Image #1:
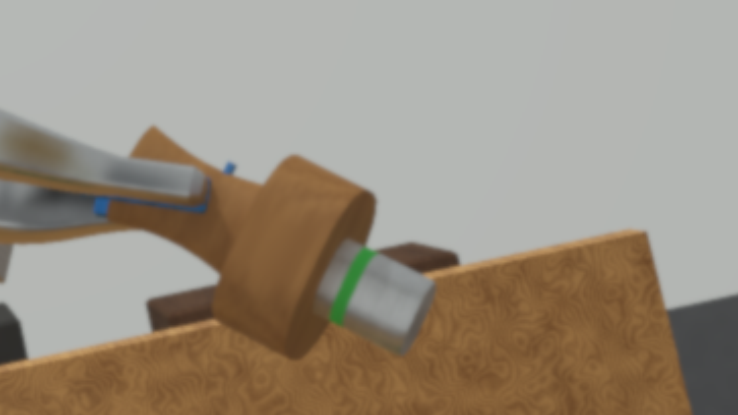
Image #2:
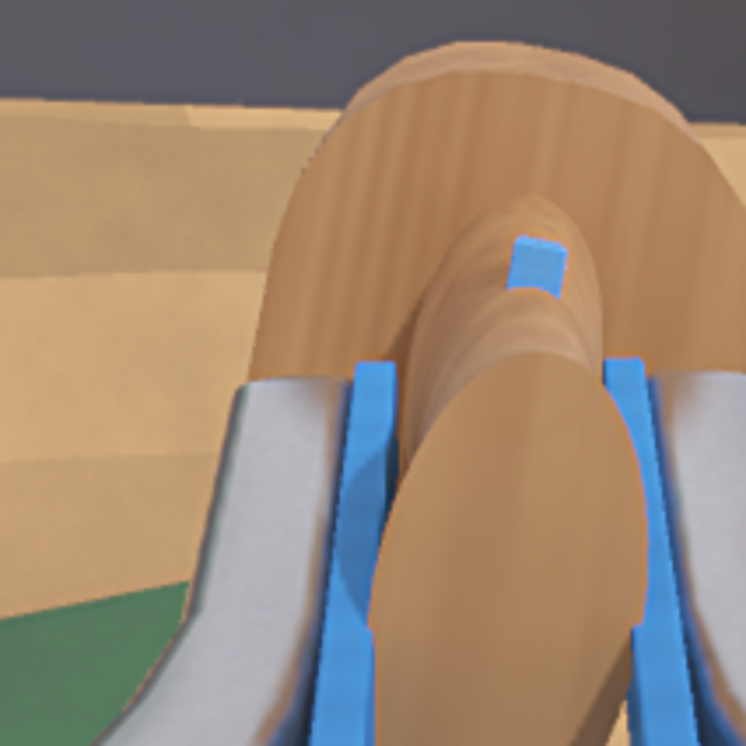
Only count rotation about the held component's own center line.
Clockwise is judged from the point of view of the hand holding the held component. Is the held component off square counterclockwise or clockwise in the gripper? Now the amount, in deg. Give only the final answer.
11.4° clockwise
